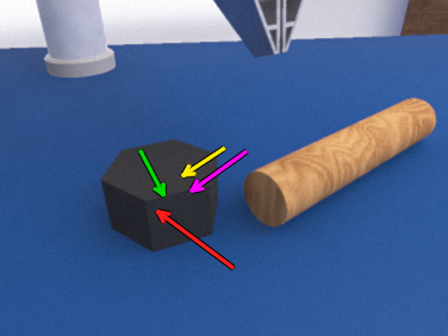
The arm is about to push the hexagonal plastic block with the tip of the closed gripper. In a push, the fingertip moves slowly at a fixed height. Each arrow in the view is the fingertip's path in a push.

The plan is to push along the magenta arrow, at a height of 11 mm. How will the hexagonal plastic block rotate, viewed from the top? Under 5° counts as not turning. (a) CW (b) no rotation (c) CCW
a
